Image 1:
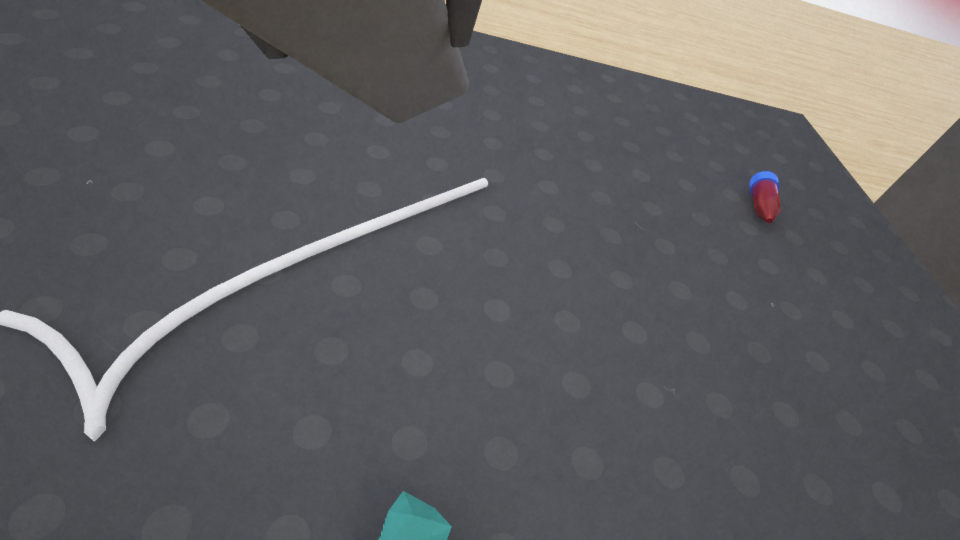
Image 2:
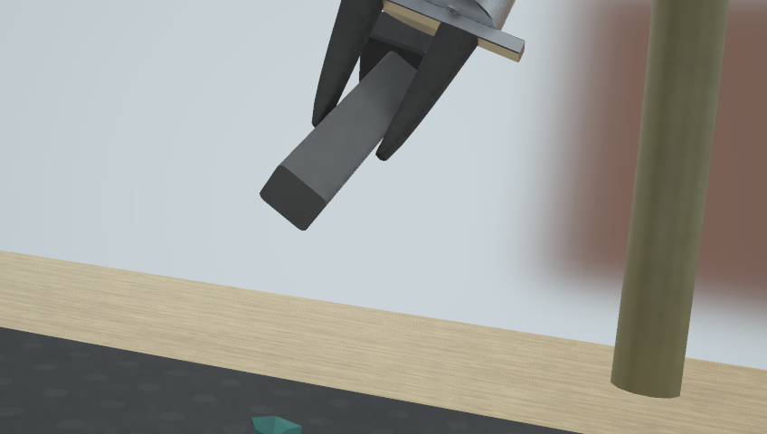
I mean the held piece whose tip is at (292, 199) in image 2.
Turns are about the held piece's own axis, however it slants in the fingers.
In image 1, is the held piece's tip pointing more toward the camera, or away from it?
Away
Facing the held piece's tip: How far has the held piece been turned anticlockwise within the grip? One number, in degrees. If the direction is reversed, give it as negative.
-21
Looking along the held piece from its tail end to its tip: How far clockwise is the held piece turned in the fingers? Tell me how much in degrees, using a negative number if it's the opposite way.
-21
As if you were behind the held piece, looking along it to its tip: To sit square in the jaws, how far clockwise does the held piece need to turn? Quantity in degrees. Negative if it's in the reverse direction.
21
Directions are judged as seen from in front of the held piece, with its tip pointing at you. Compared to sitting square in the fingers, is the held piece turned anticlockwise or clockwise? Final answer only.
Clockwise
